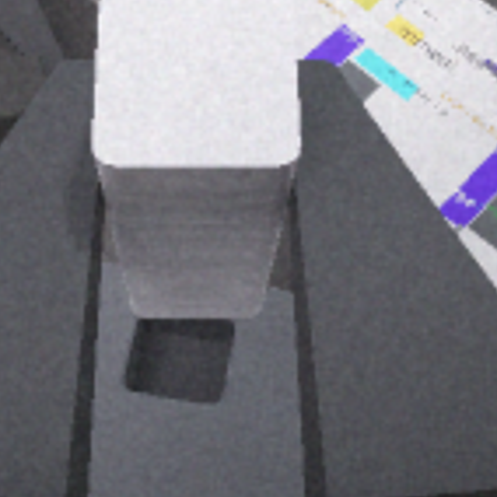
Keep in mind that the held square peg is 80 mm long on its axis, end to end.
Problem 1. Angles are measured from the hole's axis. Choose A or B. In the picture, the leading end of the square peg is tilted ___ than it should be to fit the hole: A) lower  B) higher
B

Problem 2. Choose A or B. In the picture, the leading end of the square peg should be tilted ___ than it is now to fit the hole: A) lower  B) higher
A

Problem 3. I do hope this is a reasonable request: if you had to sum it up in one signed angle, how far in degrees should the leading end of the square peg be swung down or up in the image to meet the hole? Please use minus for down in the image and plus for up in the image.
-5°

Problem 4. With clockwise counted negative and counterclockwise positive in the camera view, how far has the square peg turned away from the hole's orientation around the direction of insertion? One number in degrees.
+10°

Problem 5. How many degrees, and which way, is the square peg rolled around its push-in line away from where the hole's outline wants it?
10° counterclockwise.

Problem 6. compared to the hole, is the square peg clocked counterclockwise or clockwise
counterclockwise

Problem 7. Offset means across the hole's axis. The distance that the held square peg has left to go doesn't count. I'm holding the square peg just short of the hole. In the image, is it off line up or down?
down

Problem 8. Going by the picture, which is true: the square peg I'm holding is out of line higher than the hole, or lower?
lower

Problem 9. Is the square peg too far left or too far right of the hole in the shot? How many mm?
Right, 3.4 mm
